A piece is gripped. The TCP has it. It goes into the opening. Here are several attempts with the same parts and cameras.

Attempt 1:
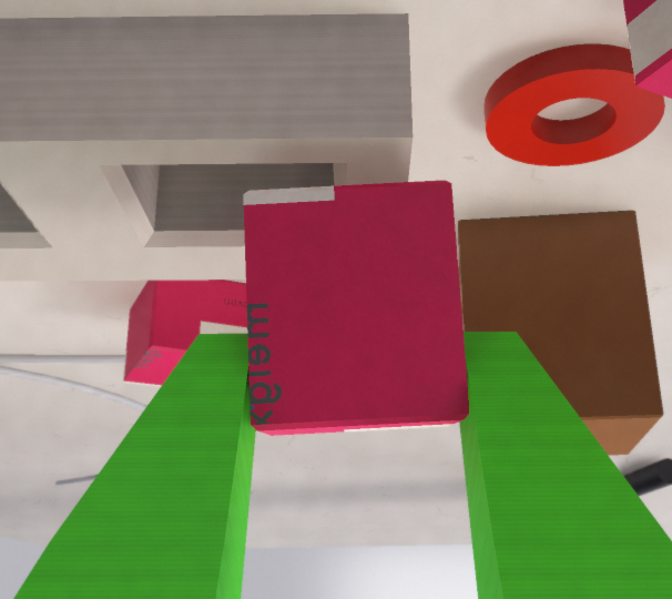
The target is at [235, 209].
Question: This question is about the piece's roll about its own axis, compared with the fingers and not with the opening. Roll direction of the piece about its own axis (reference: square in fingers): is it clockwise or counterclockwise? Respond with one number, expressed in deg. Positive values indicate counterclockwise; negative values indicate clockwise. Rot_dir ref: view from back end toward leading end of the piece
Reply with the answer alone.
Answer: 0

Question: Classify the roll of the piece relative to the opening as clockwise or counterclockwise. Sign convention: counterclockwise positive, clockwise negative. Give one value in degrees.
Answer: 0

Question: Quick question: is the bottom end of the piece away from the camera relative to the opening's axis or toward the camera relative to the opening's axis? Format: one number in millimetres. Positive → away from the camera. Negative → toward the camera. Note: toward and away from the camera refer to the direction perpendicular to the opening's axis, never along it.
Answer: -9.9

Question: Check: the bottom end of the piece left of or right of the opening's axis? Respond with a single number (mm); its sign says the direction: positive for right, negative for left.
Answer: 16.3

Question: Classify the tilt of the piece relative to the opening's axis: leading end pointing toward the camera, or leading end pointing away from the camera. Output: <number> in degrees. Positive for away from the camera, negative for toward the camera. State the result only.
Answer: -10

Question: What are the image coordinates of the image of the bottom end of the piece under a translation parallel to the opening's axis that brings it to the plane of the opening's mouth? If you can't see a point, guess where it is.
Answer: [347, 180]

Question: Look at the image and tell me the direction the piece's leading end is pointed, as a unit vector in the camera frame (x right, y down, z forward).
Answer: [-0.05, -0.98, 0.19]

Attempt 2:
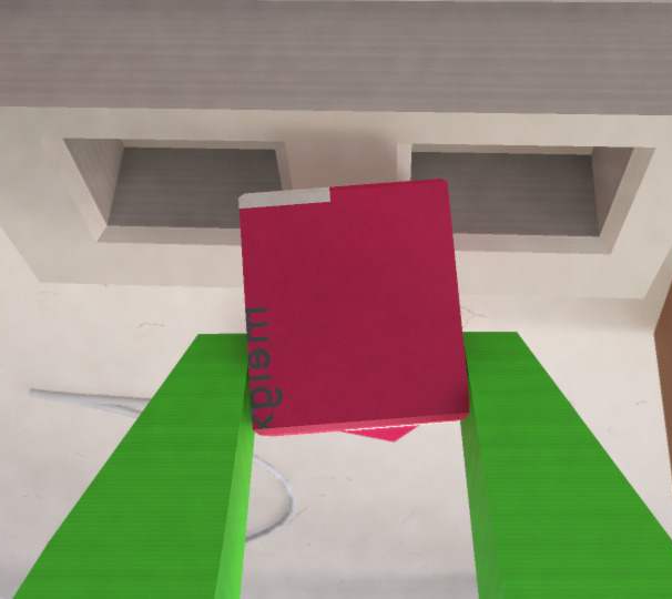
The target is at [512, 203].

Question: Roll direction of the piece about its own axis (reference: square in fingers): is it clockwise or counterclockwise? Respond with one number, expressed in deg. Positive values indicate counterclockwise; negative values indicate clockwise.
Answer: 0

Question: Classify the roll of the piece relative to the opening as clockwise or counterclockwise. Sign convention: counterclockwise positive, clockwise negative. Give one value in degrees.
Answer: -2

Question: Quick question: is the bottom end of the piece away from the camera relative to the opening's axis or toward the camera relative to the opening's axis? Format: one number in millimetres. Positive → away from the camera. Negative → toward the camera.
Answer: -6.5

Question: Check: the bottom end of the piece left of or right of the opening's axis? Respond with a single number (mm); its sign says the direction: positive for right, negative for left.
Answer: -24.1

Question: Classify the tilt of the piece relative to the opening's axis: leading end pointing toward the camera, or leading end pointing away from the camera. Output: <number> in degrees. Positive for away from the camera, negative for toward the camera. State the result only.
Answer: -20

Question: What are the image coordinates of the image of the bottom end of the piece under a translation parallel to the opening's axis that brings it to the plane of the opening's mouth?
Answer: [345, 177]

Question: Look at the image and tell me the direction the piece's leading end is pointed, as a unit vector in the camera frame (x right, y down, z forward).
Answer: [-0.08, -0.98, 0.16]

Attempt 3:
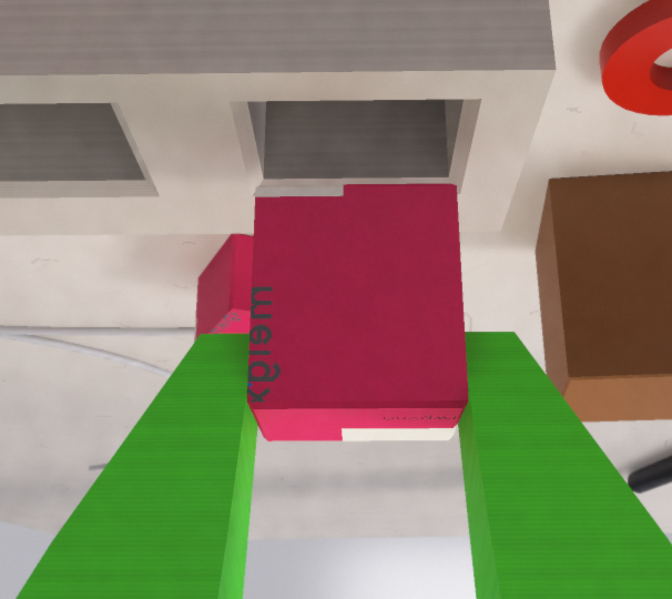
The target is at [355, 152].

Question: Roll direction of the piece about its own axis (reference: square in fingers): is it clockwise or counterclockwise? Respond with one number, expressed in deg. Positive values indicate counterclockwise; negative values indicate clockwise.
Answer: 0

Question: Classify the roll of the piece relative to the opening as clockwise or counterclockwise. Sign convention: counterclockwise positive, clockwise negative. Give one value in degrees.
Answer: 0

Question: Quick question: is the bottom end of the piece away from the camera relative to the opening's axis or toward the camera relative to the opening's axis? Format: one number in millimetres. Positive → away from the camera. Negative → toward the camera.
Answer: 0.0

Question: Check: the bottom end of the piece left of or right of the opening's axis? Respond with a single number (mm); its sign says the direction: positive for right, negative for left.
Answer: 0.0

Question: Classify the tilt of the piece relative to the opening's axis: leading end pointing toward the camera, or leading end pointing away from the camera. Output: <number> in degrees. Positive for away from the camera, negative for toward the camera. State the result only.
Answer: 0

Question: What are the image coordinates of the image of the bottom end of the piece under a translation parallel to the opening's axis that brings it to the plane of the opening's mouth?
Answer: [355, 152]

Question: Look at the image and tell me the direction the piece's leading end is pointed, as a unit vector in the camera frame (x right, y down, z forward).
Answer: [0.00, -0.93, 0.37]
